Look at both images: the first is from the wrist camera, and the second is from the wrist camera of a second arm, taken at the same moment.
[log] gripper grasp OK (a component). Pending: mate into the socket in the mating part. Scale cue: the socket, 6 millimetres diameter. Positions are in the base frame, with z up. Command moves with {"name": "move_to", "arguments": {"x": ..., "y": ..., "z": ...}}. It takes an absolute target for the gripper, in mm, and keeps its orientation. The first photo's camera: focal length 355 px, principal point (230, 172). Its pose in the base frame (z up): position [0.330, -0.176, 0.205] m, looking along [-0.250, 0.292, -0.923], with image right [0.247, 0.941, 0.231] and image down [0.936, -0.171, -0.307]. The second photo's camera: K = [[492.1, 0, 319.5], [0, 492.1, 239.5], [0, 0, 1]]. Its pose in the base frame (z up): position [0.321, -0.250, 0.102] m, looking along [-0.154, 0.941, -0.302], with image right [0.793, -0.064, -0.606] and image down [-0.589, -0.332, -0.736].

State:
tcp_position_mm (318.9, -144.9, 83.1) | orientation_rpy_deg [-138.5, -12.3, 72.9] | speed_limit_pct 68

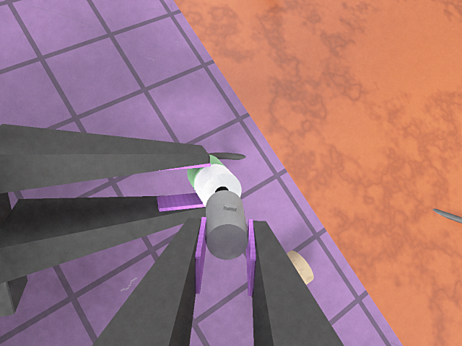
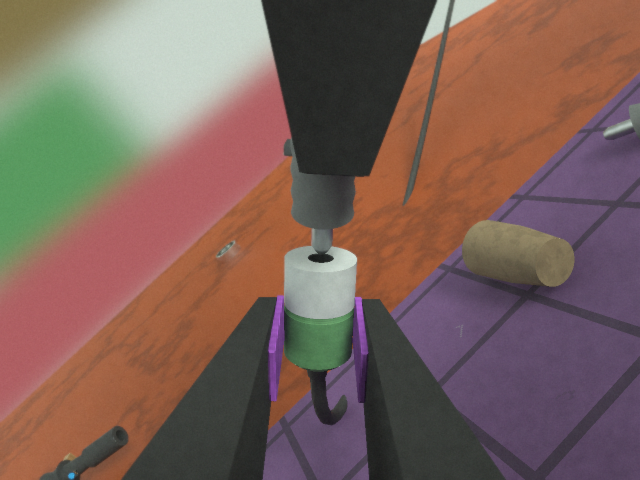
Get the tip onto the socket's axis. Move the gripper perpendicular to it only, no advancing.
{"name": "move_to", "arguments": {"x": 318.8, "y": -144.9, "z": 83.2}}
